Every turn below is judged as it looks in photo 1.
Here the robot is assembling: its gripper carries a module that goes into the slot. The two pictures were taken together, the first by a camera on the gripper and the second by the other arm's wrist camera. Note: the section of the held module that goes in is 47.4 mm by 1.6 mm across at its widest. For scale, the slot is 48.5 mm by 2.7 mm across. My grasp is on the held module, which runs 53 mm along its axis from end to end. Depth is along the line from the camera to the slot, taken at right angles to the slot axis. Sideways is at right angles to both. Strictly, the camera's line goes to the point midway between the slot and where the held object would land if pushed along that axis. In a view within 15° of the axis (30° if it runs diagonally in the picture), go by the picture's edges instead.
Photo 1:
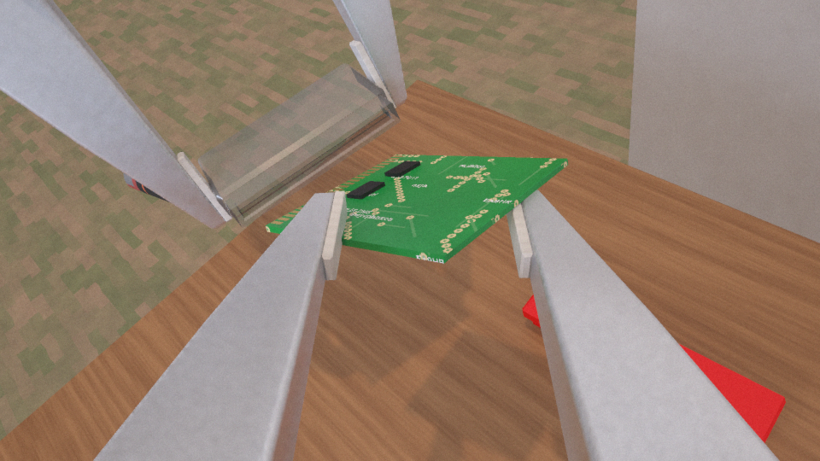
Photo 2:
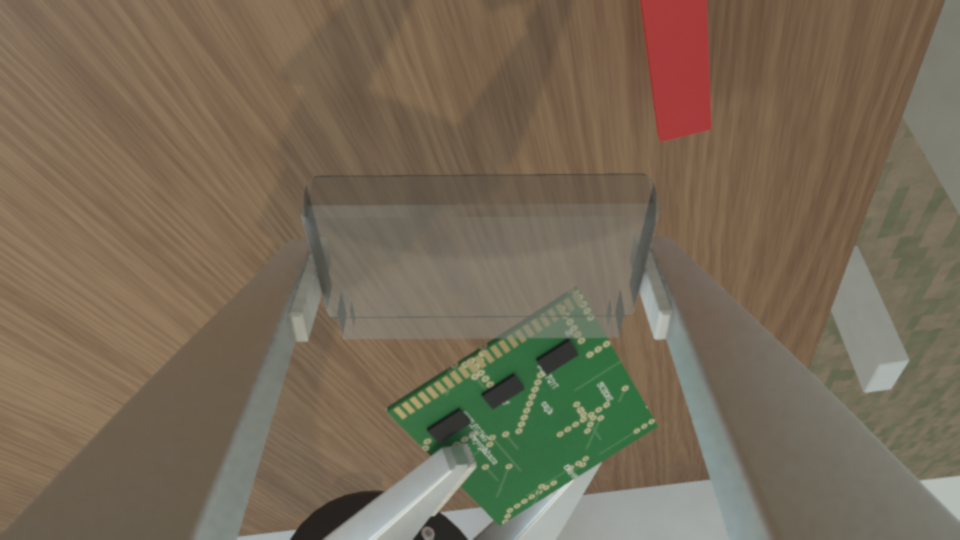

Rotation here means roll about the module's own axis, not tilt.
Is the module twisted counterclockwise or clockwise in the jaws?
counterclockwise
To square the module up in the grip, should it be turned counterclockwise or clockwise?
clockwise
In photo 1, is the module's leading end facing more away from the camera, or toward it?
away
